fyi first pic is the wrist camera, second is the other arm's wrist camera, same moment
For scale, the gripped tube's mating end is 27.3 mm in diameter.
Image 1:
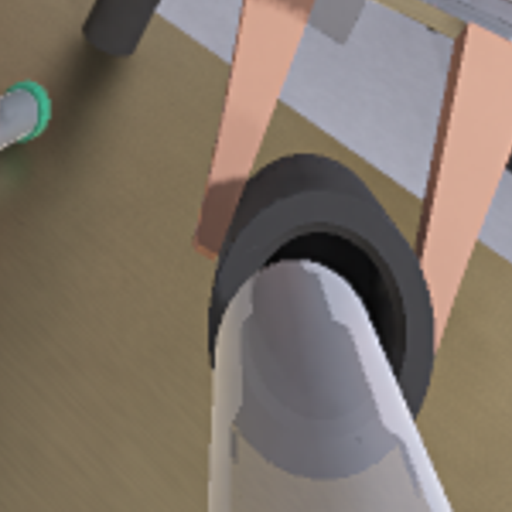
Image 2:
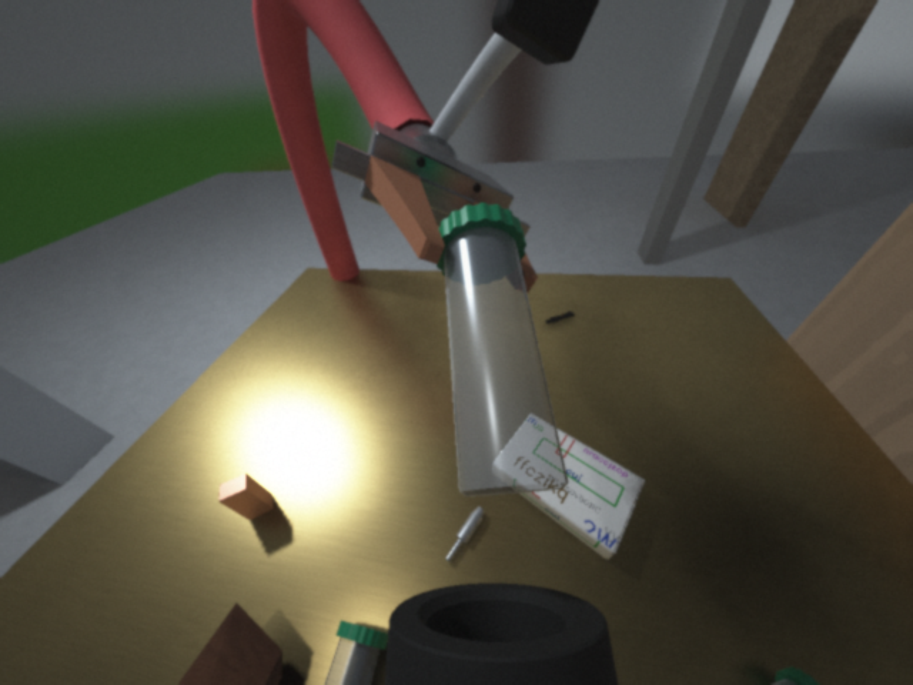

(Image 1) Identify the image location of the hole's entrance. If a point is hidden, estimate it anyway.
[321, 325]
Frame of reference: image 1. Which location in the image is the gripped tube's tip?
[295, 356]
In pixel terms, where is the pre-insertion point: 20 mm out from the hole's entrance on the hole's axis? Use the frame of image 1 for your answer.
[330, 366]
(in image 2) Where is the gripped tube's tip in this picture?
[513, 492]
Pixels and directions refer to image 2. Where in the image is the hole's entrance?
[494, 609]
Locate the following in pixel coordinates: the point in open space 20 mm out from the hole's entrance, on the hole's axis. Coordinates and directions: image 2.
[488, 504]
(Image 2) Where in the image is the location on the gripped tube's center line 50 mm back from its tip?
[489, 323]
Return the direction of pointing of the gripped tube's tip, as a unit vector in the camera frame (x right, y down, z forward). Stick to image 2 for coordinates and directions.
[0.07, 0.88, -0.47]
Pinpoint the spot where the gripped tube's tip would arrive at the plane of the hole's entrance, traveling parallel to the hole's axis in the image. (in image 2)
[524, 607]
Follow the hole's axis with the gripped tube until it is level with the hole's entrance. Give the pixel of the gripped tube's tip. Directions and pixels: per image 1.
[290, 311]
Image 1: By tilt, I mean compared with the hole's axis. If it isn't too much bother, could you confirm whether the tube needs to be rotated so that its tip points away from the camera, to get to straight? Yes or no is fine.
Yes
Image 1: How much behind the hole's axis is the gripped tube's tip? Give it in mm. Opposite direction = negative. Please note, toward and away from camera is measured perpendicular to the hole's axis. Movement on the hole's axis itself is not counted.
-3
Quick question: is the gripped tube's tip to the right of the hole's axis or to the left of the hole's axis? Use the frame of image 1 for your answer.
left
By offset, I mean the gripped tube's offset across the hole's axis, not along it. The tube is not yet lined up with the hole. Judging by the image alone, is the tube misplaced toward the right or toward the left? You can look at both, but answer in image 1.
Toward the left
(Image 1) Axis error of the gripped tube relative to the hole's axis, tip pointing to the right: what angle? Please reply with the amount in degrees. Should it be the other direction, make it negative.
-2
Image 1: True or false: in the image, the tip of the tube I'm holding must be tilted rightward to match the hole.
True
